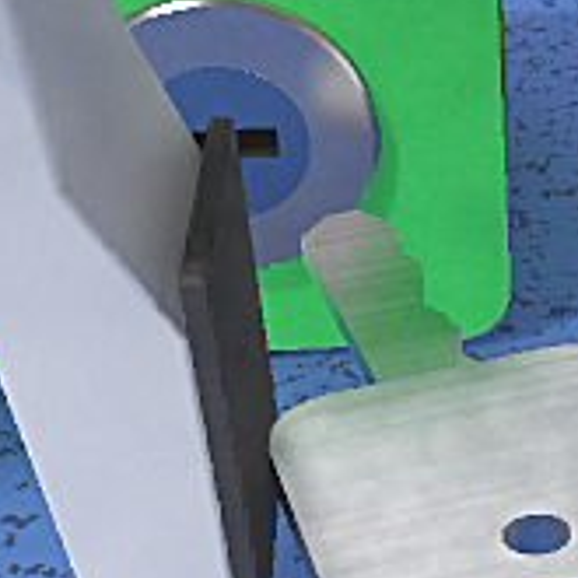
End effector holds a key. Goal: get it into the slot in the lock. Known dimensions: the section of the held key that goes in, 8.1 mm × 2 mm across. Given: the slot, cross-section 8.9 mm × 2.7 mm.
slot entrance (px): [224, 144]
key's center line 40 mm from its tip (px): [497, 486]
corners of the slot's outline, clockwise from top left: [166, 132], [276, 126], [280, 156], [172, 161]
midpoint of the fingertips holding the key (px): [499, 527]
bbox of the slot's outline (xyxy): [166, 126, 280, 161]
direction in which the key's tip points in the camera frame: [-0.32, -0.48, 0.81]
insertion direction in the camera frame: [-0.06, -0.62, 0.78]
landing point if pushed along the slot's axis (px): [347, 170]
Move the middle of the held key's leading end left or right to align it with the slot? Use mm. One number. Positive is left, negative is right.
10
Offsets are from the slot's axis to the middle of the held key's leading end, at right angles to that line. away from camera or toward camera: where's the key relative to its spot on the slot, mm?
away from camera, 1 mm
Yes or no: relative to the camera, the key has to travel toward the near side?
Yes
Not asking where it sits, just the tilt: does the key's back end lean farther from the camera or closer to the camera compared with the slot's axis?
closer
